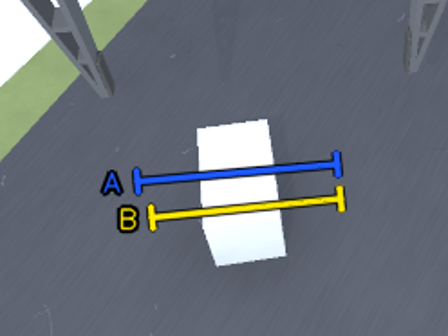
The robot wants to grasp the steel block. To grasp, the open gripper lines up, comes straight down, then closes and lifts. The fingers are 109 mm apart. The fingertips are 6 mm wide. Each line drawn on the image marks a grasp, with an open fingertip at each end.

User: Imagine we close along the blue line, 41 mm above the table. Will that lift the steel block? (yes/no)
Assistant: yes
